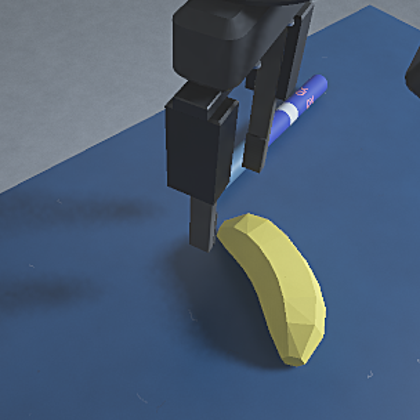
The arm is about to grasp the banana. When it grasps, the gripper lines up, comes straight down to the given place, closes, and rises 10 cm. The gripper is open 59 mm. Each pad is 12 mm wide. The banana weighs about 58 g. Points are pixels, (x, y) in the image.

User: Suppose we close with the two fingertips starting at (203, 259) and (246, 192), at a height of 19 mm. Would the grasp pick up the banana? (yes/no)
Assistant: no
